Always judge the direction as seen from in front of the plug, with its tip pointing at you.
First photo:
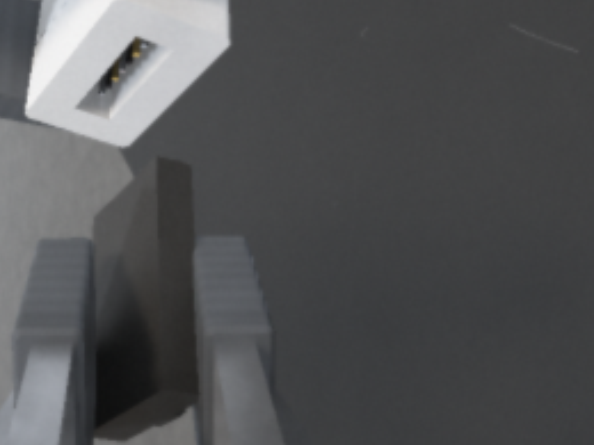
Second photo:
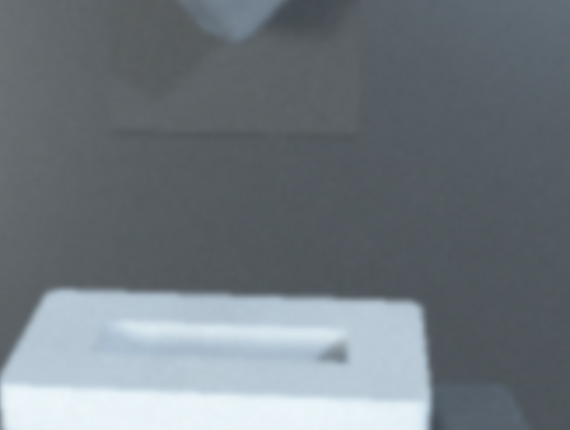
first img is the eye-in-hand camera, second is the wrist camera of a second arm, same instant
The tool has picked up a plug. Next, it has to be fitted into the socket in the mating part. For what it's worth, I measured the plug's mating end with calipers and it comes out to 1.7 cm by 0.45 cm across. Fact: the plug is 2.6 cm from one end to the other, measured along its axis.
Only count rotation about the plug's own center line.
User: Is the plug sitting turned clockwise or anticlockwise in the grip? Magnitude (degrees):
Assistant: anticlockwise, 27.2 degrees

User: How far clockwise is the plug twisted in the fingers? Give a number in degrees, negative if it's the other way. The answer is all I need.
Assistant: -27.2
